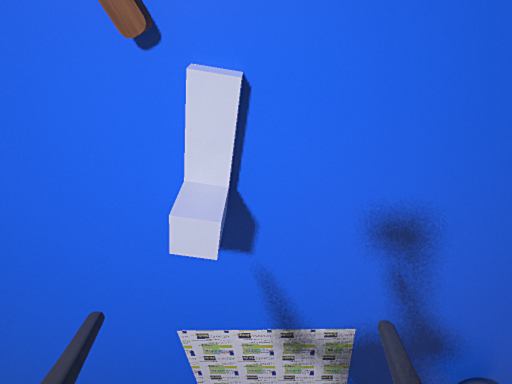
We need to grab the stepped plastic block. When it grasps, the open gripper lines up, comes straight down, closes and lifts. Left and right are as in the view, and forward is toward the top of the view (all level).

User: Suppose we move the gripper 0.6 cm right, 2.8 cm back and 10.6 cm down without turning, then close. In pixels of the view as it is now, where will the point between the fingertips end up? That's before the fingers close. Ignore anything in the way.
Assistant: (261, 207)

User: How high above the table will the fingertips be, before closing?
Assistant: 3.6 cm

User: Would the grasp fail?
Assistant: Yes.

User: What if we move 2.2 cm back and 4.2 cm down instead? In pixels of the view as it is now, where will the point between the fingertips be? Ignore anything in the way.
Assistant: (247, 271)

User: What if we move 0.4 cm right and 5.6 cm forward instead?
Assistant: (246, 197)

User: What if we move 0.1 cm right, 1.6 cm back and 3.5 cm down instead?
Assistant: (248, 275)

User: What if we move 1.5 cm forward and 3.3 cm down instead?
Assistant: (244, 230)

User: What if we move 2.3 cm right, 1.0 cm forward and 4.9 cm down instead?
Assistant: (295, 217)

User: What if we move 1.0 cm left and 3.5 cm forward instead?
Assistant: (203, 251)
